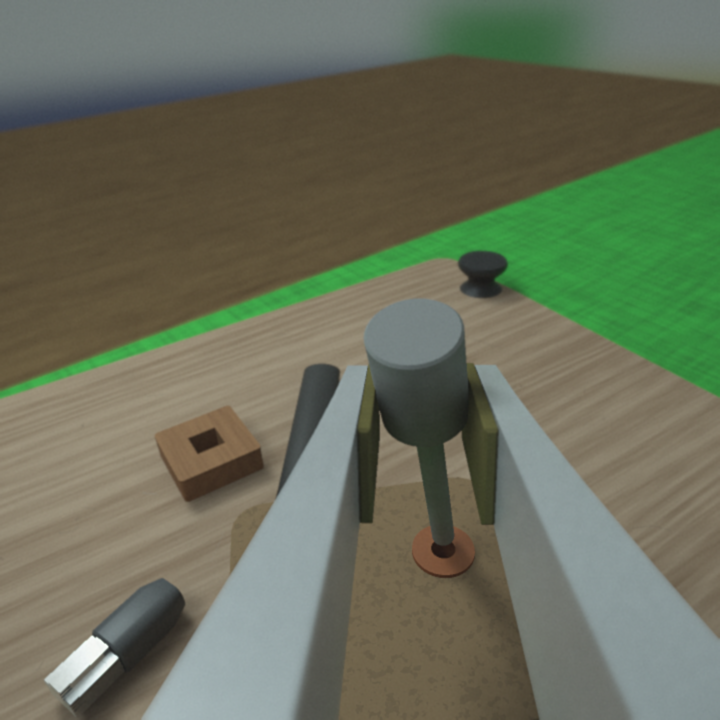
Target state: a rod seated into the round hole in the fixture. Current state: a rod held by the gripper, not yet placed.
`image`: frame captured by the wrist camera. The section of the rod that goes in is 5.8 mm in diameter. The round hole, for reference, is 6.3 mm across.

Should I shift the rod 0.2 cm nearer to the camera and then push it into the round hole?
No. Tilt the rod's tail end 5° to the right and 13° further from the camera, pivoting on its leading end. Then make that move, and guide it straight in.
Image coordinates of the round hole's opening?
(443, 548)
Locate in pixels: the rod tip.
(443, 535)
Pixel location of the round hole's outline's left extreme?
(431, 547)
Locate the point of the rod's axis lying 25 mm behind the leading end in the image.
(435, 483)
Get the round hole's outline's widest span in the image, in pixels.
25
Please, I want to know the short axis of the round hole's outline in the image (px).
20
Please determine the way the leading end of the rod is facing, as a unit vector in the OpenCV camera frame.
[0.17, 0.68, 0.71]
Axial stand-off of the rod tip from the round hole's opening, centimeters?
0.3 cm
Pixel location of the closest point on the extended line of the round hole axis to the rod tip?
(443, 541)
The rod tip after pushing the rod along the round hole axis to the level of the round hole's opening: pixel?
(442, 543)
